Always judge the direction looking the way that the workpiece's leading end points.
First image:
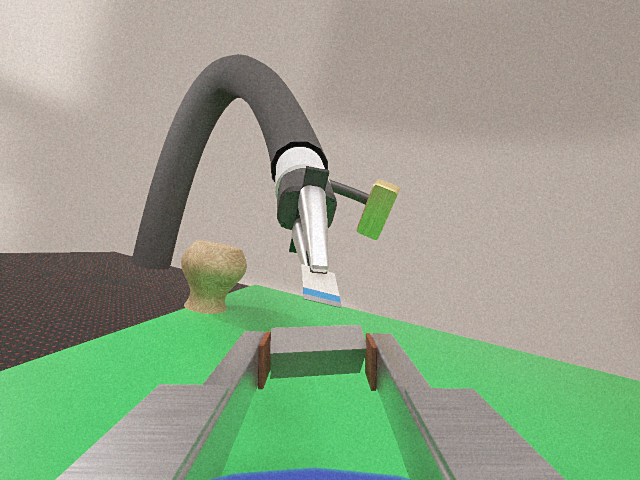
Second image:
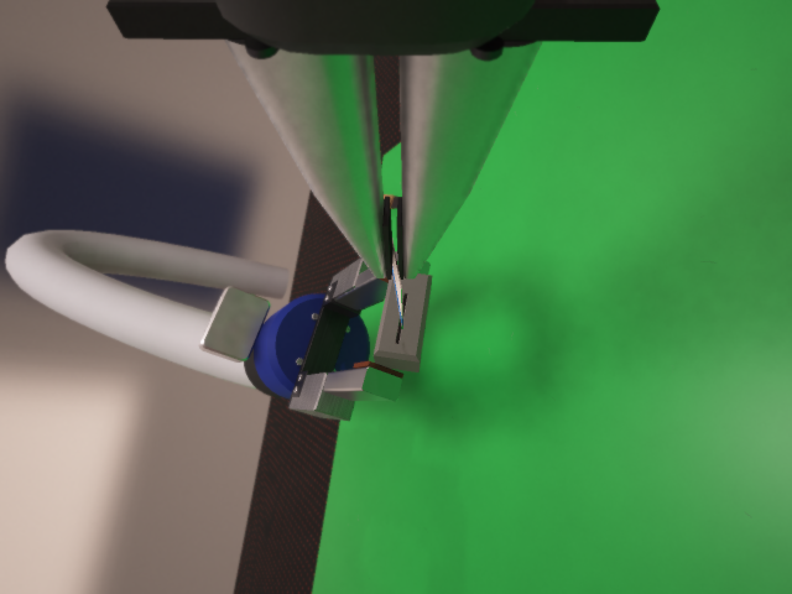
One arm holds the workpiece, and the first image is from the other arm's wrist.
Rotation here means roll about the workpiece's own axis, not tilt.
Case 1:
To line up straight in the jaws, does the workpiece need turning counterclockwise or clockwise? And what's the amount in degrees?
Clockwise, 11°
